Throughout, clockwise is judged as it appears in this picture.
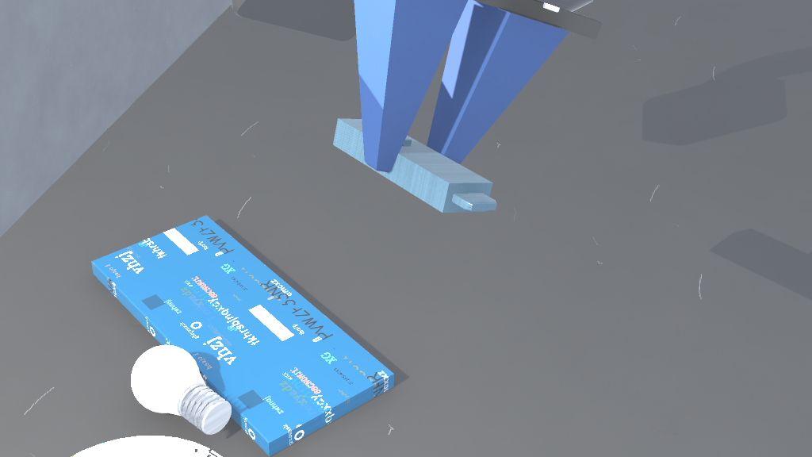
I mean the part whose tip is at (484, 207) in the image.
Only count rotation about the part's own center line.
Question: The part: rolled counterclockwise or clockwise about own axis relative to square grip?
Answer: Counterclockwise
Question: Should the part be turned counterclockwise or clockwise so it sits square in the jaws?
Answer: Clockwise
